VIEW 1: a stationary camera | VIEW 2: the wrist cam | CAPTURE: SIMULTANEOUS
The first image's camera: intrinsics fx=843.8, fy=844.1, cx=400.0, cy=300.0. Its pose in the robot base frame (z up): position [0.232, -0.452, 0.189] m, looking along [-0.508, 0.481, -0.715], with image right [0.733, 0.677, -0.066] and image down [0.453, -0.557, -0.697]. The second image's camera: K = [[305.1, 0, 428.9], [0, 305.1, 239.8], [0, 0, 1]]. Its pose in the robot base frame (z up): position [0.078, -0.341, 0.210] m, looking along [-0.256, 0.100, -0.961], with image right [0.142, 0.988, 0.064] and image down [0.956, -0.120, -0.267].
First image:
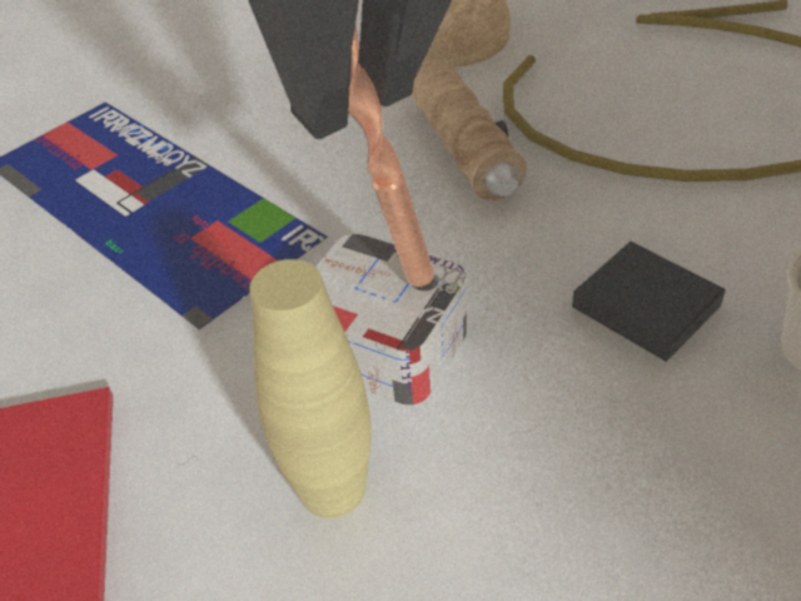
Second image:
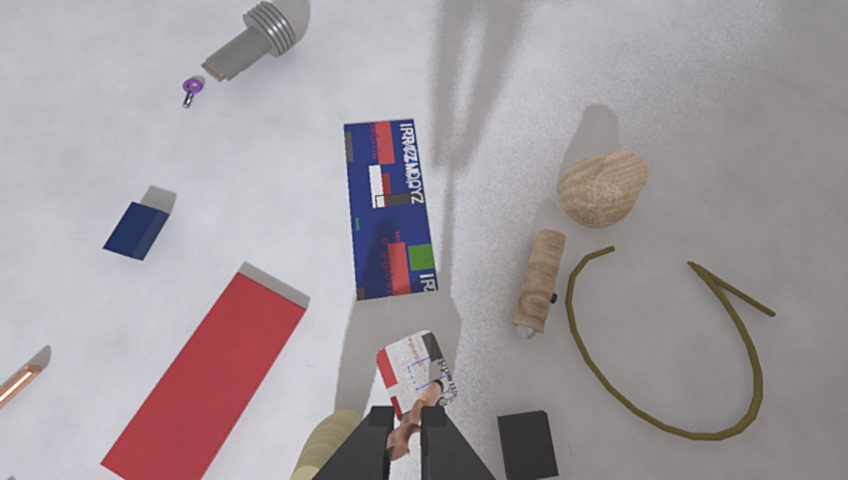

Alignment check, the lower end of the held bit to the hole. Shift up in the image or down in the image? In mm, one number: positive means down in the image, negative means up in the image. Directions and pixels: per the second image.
-1
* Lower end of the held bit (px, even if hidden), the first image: [421, 276]
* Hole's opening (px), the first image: [425, 280]
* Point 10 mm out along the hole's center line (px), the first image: [423, 254]
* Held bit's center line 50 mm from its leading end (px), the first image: [376, 145]
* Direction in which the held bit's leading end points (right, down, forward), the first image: [0.22, 0.58, 0.78]
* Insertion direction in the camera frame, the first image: [0.07, 0.70, 0.71]
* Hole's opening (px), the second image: [436, 387]
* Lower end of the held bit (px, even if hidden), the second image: [434, 389]
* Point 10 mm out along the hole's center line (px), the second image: [438, 391]
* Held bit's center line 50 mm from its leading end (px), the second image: [418, 414]
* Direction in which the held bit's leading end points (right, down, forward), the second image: [0.14, 0.27, 0.95]
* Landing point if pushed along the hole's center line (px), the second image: [433, 388]
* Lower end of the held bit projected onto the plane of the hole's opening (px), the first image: [421, 284]
